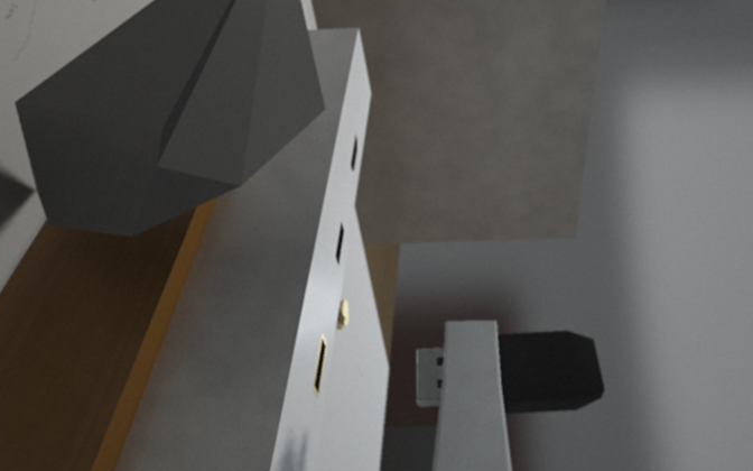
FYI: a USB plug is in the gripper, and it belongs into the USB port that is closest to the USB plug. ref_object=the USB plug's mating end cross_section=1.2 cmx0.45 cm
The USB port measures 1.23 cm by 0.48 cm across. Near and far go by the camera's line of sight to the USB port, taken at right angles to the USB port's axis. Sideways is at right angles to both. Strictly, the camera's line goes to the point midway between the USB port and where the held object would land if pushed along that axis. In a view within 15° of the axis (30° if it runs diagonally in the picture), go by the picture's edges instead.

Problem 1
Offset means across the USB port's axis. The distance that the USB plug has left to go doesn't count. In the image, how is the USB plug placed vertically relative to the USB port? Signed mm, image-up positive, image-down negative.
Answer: -3.4 mm
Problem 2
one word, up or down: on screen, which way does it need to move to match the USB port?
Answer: up
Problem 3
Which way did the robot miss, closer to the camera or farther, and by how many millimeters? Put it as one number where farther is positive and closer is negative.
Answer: -5.6 mm
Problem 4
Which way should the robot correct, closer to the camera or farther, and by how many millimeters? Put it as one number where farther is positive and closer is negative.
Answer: +5.6 mm
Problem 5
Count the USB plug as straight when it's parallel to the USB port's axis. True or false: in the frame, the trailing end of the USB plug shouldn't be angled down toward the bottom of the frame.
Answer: False
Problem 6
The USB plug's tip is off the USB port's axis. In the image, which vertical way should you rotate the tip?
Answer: Up
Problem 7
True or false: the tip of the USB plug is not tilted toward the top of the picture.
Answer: True
